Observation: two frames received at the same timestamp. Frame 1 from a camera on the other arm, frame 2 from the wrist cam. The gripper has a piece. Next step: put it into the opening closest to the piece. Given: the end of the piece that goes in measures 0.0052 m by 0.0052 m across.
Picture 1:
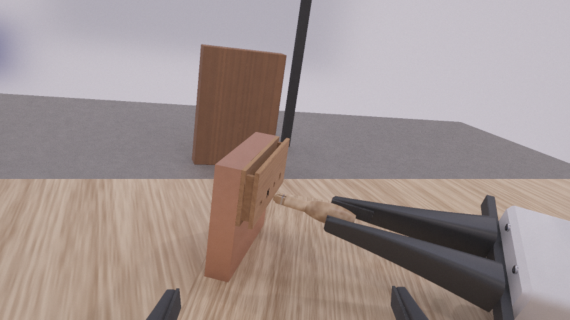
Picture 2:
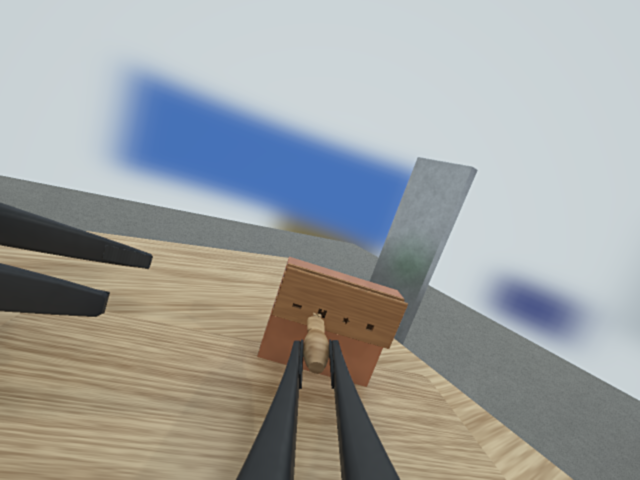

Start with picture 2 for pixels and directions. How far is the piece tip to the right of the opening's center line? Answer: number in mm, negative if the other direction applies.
-4.1

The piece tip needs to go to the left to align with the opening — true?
no

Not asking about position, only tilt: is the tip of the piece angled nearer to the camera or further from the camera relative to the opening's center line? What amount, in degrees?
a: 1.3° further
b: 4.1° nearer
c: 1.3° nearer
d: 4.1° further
b

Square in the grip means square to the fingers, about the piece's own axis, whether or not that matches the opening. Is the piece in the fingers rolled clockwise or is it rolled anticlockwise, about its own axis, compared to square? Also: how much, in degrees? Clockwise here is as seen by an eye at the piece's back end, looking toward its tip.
Can't tell exactly from this view: probably between 36.0° clockwise and 2.0° clockwise. I'd look again from closer, or from another side.

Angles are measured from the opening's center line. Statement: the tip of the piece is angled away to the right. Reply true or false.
true

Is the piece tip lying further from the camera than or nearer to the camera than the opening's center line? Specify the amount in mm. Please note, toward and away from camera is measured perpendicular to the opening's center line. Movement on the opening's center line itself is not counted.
1.8 mm nearer

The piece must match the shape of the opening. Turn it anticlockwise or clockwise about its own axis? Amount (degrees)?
Unclear from this view: somewhere between 20.0° clockwise and 14.0° anticlockwise. A closer look or another angle would help.

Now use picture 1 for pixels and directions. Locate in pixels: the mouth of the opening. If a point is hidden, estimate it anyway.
(267, 193)

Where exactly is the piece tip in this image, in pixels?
(273, 197)

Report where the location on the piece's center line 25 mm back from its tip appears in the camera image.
(310, 208)

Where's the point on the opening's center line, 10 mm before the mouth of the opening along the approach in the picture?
(282, 196)

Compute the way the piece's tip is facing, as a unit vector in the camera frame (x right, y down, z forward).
[-0.95, -0.27, 0.14]

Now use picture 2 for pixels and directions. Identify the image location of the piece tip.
(315, 314)

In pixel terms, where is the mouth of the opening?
(321, 313)

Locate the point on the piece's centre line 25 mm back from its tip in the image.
(316, 336)

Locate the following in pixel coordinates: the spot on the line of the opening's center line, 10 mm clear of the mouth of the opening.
(322, 320)

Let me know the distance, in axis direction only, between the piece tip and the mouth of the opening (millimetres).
5.1

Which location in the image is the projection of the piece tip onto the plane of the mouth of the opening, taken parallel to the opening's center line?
(315, 311)

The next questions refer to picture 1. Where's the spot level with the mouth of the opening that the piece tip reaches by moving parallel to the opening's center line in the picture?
(266, 195)

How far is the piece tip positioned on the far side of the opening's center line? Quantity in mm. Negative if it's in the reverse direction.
-4.1

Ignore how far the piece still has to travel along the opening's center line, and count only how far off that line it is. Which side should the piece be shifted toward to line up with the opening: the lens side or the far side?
the far side
